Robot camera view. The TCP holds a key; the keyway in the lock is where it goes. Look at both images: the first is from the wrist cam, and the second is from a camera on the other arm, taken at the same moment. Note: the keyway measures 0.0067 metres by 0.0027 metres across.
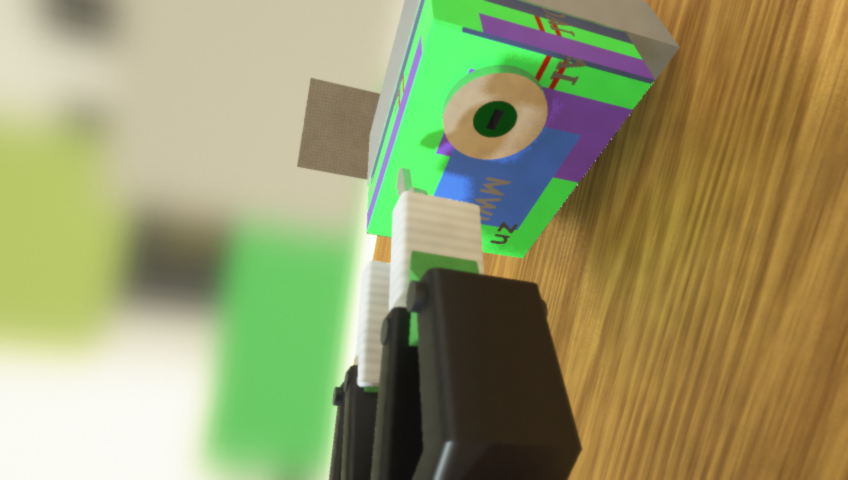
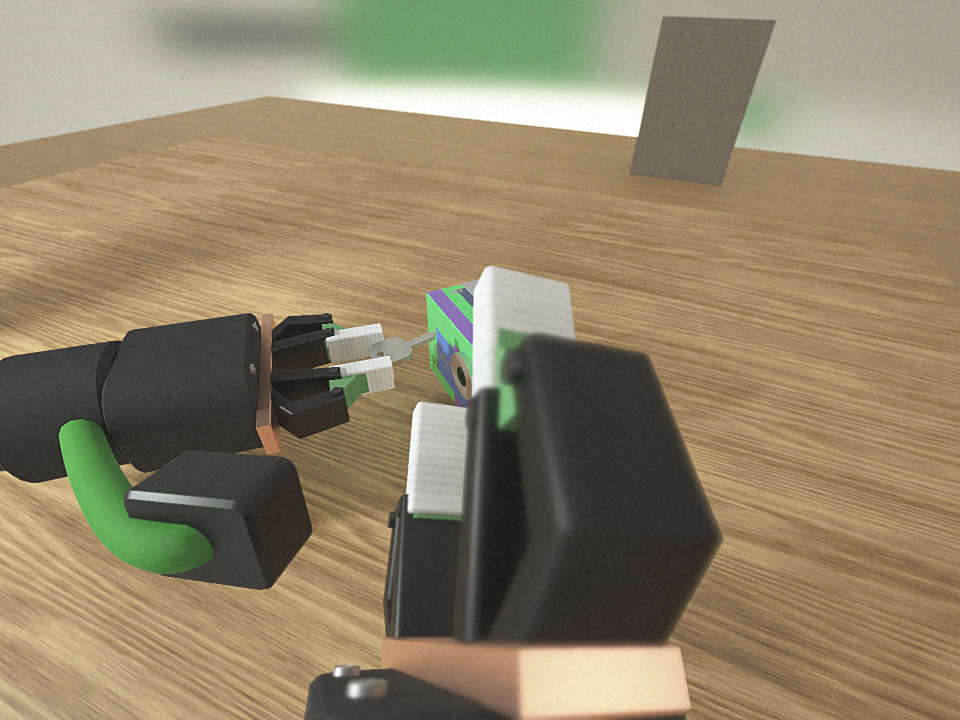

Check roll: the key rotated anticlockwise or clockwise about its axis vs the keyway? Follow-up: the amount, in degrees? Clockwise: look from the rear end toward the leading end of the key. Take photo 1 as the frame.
Clockwise, 2°
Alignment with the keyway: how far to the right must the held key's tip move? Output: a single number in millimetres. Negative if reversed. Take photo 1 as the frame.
27.2
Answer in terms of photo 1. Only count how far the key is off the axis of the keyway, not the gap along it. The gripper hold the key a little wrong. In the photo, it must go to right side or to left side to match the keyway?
Right side
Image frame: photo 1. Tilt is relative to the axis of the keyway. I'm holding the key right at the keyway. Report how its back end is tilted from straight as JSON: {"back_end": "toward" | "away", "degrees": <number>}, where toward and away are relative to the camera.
{"back_end": "toward", "degrees": 11}
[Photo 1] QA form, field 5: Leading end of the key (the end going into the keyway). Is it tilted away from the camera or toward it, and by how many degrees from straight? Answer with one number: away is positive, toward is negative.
11°
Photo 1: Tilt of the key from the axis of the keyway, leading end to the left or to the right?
Left
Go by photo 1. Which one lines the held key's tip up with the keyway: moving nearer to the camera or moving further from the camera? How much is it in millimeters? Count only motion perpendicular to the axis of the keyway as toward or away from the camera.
Nearer, 7.4 mm
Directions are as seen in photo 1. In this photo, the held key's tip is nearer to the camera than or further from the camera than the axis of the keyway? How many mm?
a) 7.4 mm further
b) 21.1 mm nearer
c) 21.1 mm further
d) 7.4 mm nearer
a
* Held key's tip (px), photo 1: [402, 172]
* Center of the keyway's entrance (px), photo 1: [494, 119]
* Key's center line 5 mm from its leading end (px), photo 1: [403, 181]
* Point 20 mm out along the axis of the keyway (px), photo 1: [505, 168]
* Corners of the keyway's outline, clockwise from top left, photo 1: [495, 108], [504, 110], [494, 130], [485, 128]
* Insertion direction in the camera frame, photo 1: [-0.04, -0.77, 0.63]
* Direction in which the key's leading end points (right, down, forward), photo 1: [-0.09, -0.63, 0.77]
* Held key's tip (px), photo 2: [435, 333]
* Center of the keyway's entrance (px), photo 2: [461, 376]
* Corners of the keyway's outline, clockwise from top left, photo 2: [458, 371], [463, 378], [463, 381], [459, 375]
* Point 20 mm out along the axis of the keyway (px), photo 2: [429, 386]
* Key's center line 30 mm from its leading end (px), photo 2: [389, 352]
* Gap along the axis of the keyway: 8.3 mm
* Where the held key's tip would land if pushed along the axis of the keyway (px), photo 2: [448, 330]
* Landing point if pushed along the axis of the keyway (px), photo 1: [402, 152]
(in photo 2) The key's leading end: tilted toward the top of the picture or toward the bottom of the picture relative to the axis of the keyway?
Up
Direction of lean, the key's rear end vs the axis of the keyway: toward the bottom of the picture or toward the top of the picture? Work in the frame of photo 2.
Down
